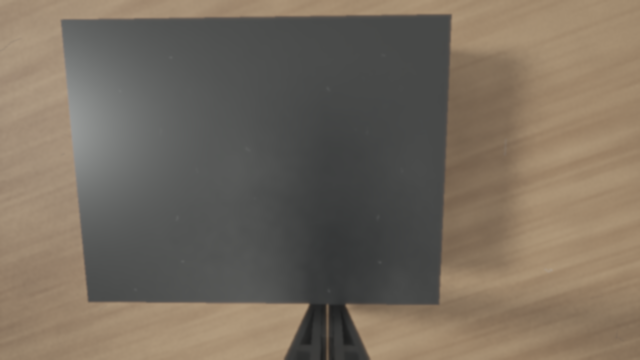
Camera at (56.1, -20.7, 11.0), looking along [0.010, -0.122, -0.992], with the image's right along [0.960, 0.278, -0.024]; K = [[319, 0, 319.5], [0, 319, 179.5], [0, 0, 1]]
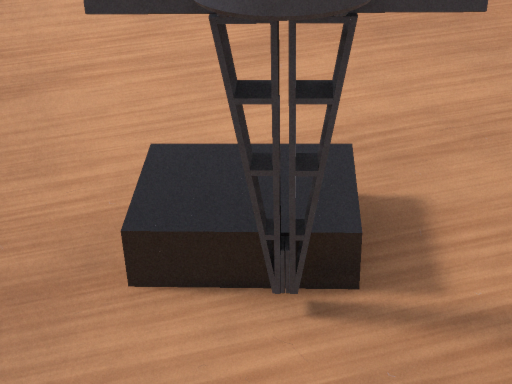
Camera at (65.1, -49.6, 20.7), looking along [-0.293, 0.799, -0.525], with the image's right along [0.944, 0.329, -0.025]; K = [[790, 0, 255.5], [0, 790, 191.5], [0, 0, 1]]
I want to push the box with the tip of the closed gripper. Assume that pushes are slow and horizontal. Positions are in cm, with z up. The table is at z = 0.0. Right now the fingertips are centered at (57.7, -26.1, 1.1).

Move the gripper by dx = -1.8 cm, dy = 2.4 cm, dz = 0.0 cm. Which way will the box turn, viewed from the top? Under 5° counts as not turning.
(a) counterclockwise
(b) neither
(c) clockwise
b

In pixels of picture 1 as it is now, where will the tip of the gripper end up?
(295, 229)

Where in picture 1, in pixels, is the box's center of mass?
(267, 164)

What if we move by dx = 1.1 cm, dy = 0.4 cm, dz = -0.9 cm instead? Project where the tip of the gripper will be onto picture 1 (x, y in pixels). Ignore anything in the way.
(358, 296)
